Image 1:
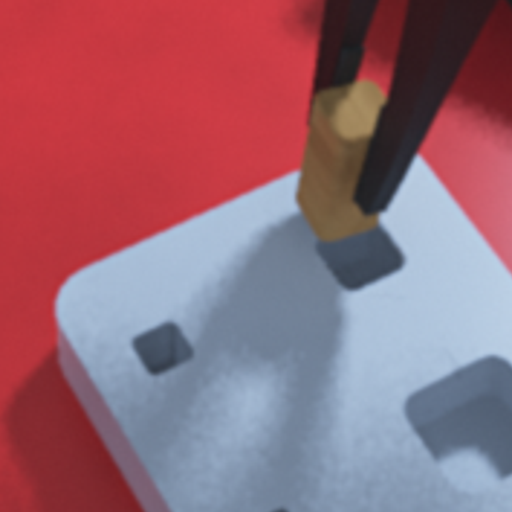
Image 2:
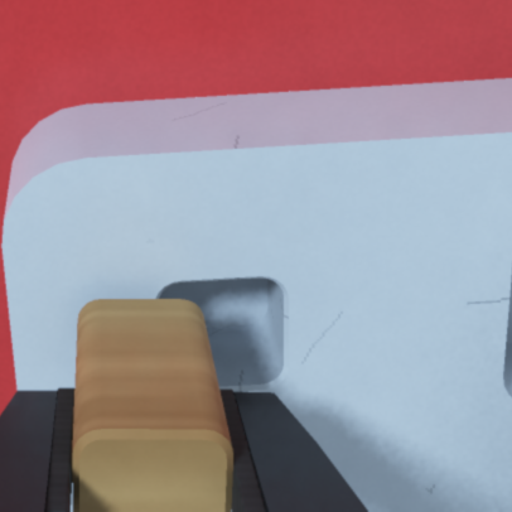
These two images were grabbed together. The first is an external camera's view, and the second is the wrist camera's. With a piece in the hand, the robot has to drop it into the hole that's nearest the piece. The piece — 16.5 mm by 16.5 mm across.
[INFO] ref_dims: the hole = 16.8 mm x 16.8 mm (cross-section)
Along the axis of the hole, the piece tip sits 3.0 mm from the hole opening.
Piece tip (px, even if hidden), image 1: (336, 211)
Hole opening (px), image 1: (360, 253)
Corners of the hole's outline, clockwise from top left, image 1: (311, 242), (372, 213), (409, 264), (348, 293)
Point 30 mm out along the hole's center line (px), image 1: (365, 172)
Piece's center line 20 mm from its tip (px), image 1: (348, 153)
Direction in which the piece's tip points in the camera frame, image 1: [-0.16, 0.79, 0.59]
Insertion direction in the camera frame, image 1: [-0.04, 0.76, 0.65]
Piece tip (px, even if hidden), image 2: (140, 354)
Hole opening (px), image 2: (222, 336)
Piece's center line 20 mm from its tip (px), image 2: (146, 431)
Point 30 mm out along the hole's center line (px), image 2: (251, 484)
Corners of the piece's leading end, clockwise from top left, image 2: (83, 301), (198, 302), (195, 406), (82, 406)
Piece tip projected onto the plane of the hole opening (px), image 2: (139, 342)
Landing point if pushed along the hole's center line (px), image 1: (335, 219)
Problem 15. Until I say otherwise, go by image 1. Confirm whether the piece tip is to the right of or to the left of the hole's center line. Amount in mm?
6 mm left
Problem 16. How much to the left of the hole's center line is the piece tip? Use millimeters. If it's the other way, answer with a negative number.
+6
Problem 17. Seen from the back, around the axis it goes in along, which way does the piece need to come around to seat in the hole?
Counterclockwise
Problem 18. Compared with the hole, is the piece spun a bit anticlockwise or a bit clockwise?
clockwise
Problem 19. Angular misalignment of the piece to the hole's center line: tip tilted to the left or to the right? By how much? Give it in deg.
6 degrees left
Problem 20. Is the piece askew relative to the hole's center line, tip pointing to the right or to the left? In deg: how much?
6 degrees left
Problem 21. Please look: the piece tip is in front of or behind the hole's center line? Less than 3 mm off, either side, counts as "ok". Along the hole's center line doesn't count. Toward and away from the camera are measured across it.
Behind
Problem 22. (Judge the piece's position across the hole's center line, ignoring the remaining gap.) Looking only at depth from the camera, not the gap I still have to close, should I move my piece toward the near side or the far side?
Toward the near side.
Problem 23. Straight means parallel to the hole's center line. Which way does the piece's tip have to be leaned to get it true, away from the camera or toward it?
Away
